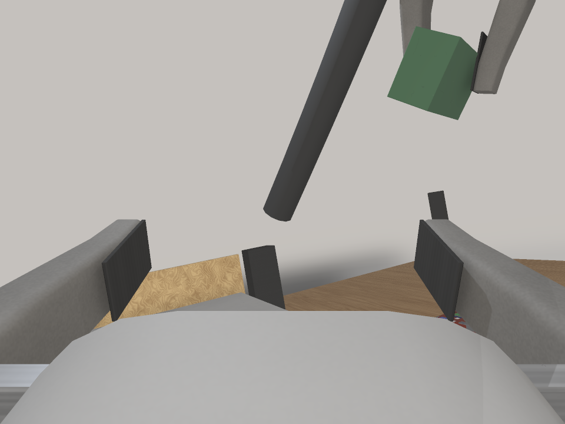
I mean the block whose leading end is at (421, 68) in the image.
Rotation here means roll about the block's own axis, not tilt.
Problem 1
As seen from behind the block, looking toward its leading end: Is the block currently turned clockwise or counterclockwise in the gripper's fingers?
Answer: Counterclockwise
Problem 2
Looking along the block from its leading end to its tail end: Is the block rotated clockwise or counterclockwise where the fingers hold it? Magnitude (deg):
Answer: Clockwise, 15.5 deg
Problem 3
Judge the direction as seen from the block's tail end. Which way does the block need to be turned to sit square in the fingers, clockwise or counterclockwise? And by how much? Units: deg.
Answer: Clockwise, 15.5 deg
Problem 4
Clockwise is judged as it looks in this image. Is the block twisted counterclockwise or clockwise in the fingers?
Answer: Clockwise
